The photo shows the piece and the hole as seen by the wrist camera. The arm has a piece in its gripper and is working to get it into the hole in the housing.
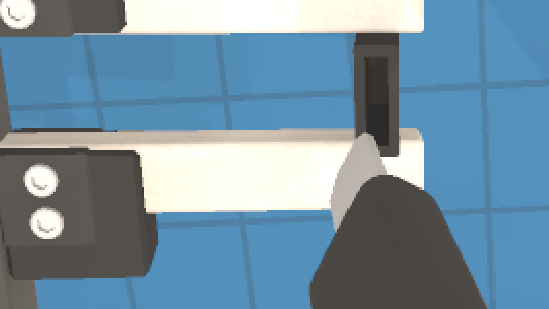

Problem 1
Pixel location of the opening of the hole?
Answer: (376, 102)

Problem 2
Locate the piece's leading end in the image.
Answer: (348, 157)

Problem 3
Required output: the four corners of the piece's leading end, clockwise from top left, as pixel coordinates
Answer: (355, 139), (359, 141), (341, 176), (337, 173)

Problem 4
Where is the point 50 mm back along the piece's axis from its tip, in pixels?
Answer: (371, 242)

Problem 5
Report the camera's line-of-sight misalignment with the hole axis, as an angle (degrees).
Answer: 13°

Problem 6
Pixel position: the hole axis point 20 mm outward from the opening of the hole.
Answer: (374, 131)

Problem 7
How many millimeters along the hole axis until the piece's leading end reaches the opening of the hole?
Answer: Unclear when looking along the axis: probably 0 to 21 mm. A look from the side would settle it.

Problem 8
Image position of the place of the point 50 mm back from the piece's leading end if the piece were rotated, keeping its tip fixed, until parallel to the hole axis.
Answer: (335, 255)

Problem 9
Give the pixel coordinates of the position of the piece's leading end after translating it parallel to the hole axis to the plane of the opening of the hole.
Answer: (348, 156)

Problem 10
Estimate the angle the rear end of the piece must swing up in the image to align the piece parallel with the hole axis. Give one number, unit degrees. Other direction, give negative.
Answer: -2

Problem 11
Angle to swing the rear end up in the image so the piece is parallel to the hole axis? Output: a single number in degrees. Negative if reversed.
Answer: -2

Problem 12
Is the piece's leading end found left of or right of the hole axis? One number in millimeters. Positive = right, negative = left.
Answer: -5.3

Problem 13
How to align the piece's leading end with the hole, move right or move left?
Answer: right

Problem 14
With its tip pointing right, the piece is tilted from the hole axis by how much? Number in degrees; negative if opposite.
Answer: -6

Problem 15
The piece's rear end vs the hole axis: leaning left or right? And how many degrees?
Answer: right, 6°

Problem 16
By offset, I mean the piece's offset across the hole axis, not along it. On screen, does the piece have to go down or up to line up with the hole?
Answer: Up

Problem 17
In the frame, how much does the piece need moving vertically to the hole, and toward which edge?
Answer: 9.6 mm, toward the top edge

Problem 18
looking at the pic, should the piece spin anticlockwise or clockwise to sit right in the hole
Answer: anticlockwise

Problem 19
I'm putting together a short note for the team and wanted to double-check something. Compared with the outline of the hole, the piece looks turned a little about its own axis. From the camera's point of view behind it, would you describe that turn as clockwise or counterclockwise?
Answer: Clockwise
